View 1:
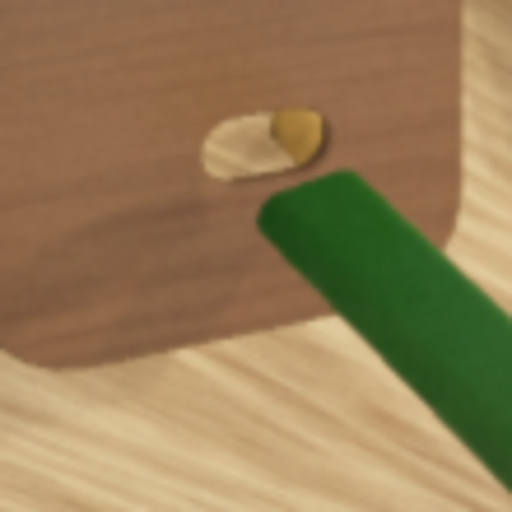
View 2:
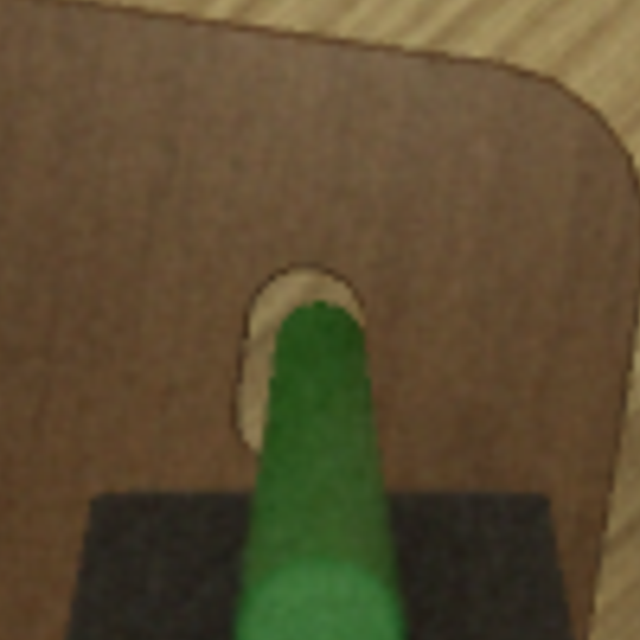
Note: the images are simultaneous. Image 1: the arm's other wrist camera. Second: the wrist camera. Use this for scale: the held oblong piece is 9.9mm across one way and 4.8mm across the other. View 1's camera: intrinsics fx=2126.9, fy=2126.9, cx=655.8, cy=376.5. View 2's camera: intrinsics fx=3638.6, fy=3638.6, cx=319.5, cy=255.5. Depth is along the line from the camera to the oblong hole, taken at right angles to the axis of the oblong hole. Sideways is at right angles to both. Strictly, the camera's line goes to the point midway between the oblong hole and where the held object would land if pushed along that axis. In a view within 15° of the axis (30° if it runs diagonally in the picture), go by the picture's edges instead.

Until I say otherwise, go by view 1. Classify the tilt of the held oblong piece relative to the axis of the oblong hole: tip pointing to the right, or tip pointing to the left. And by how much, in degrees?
3° left
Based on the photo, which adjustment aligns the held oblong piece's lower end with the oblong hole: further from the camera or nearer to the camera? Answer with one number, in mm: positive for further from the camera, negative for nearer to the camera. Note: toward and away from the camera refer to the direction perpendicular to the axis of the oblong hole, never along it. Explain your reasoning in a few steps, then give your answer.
Tip at (310, 205), oblong hole at (267, 148)
Gap along the axis ≈ 8.8 mm
Pushed straight in, it lands at (272, 161)
Its miss has a component of 12.8 px further from the camera
Scale that way ≈ 10.09 px/mm
Offset = 12.8 / 10.09 = 1.3 mm
=> -1.3
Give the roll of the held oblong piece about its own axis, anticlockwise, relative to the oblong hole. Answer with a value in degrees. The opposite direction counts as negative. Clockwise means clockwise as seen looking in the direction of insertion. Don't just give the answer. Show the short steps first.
Across its tip, its midline runs from (256, 224) to (363, 185)
Matched to the oblong hole, that would run from (256, 217) to (364, 193)
So it's rolled about 8° anticlockwise
=> 8
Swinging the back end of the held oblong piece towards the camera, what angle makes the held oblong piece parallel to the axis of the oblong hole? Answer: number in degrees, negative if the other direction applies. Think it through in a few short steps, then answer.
Tip at (310, 205)
30 mm back along its center line: (487, 378)
If it were straight, that would be at (465, 380)
The difference has a component of 13.7 px further from the camera
At about 10.51 px/mm, that's 13.7 / 10.51 = 1.3 mm
Its back end leans asin(1.3 / 30) = 2° that way, so its tip points nearer to the camera
=> 2
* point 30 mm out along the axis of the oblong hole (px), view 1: (410, 310)
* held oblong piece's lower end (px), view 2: (319, 394)
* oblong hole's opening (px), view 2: (299, 371)
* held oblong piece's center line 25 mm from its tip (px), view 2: (319, 453)
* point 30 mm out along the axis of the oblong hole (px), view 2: (283, 473)
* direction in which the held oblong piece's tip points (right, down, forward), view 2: [0.00, -0.07, 1.00]
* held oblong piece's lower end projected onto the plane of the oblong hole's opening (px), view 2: (323, 368)
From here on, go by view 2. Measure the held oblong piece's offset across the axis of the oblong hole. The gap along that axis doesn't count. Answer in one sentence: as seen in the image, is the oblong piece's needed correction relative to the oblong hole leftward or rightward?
Its needed correction is leftward.
